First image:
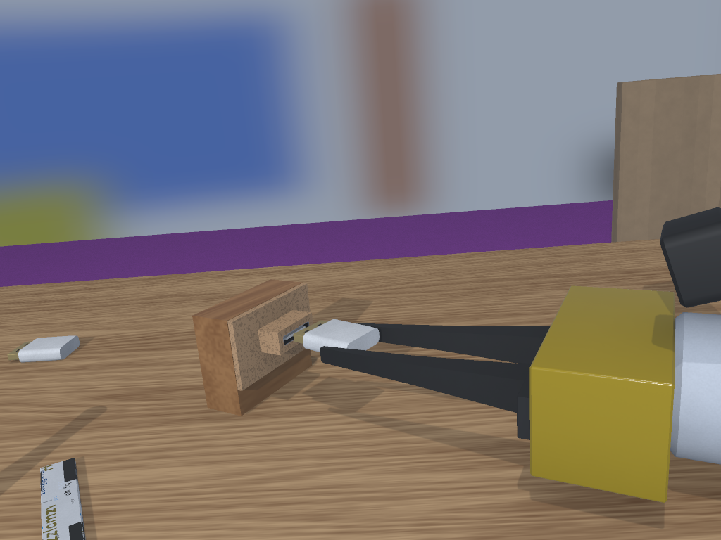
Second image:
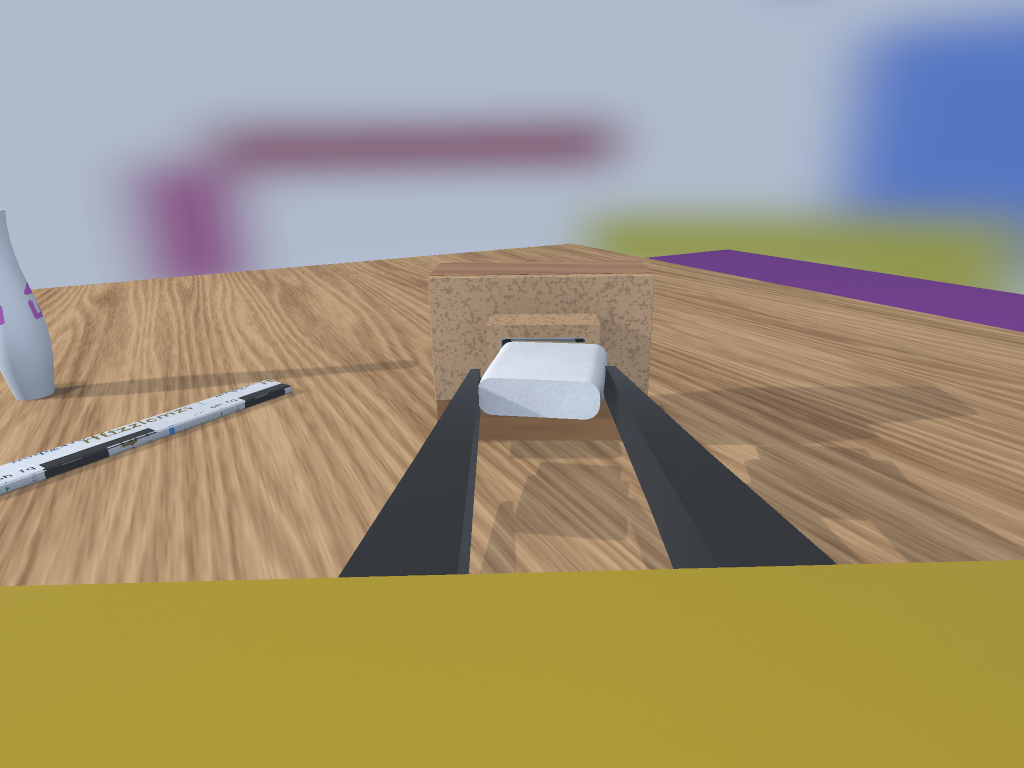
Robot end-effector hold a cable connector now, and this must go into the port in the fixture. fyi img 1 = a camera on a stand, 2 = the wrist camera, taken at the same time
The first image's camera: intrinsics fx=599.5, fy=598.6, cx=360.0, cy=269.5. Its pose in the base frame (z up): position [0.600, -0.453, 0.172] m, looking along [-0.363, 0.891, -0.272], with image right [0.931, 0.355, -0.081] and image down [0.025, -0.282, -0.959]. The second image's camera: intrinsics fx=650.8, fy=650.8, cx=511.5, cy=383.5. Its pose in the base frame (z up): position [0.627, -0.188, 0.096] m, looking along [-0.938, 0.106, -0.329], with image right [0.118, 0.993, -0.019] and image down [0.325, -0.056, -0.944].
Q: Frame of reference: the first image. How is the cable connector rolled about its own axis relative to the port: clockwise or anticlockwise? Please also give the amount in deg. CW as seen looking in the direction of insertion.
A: 0°
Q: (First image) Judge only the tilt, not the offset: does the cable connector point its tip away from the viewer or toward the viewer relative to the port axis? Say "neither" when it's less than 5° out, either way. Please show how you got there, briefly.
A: Tip at (308, 330)
30 mm back along its center line: (346, 339)
If it were straight, that would be at (350, 336)
The difference has a component of 3.2 px toward the viewer
At about 0.88 px/mm, that's 3.2 / 0.88 = 3.6 mm
Its tail end leans asin(3.6 / 30) = 7° that way, so its tip points away from the viewer
Answer: away
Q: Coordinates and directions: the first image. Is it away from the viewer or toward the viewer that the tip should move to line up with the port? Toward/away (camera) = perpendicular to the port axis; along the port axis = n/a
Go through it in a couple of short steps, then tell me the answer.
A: The first image: tip at (308, 330), port at (296, 333)
The second image: tip at (557, 349), port at (543, 347)
Let g be the gap along the axis, d the offset away from the first image's camera, and s the offset downward in the first image
s ≈ -2.6 mm
In the first image it looks 6.4 mm out along the axis: 0.82 g + 0.58 d = 6.4
In the second image it looks 4.2 mm across the axis (right is positive): 0.89 d - 0.45 s = 4.2
Solving: g = 5.4 mm, d = 3.4 mm
Answer: toward
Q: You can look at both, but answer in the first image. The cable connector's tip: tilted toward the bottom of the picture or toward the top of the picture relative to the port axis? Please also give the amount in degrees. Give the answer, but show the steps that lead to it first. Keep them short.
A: Tip at (308, 330)
30 mm back along its center line: (346, 339)
If it were straight, that would be at (350, 336)
The difference has a component of 3.3 px toward the bottom of the picture
At about 1.75 px/mm, that's 3.3 / 1.75 = 1.9 mm
Its tail end leans asin(1.9 / 30) = 4° that way, so its tip points toward the top of the picture
Answer: 4° up
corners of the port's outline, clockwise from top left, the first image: (283, 337), (308, 321), (309, 329), (284, 345)
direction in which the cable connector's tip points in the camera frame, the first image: [-0.79, -0.11, 0.61]
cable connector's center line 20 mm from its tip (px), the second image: (549, 369)
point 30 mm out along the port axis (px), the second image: (543, 378)
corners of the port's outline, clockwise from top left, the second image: (501, 339), (585, 338), (584, 355), (501, 355)
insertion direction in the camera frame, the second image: [0.04, -0.33, 0.94]
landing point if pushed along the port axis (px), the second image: (556, 344)
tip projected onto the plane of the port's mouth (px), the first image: (300, 329)
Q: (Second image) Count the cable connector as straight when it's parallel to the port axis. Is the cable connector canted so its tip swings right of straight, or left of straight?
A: Right
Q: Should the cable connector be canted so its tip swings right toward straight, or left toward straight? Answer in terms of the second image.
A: Left
